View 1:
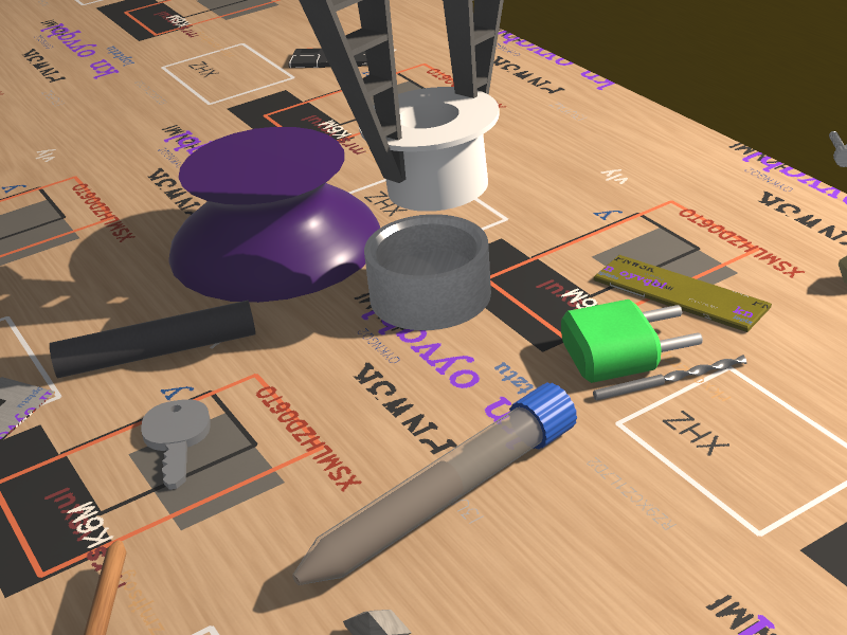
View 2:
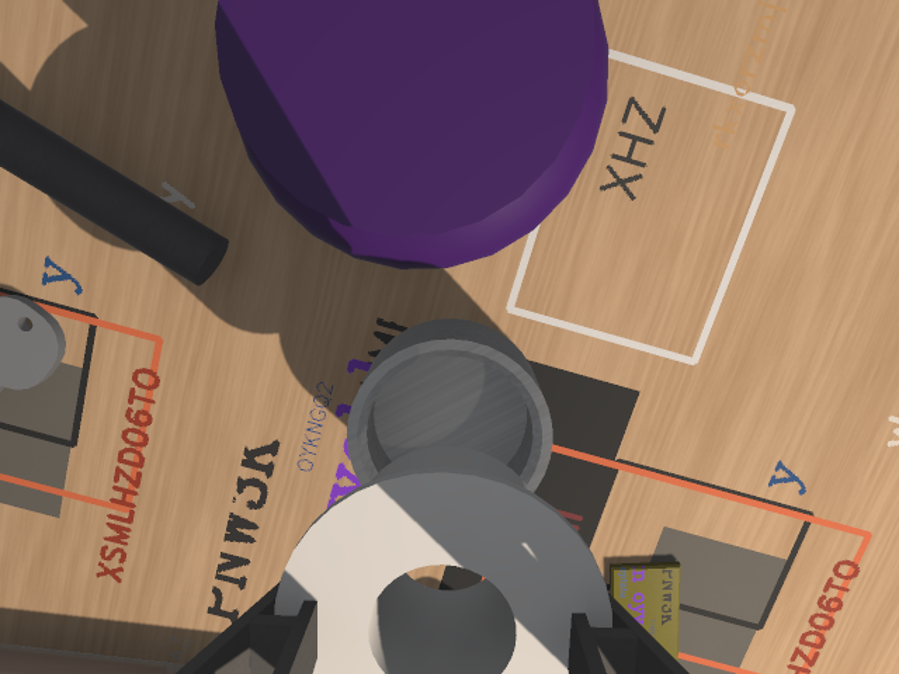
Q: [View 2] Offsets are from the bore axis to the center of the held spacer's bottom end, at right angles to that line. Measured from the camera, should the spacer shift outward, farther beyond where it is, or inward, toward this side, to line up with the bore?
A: Inward
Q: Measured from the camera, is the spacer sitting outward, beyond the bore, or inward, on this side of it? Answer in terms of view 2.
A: Outward
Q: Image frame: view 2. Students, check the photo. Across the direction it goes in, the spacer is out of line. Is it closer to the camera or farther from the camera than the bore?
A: Farther
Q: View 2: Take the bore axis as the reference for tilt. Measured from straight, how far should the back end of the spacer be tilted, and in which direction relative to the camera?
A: 2.9°, away from the camera
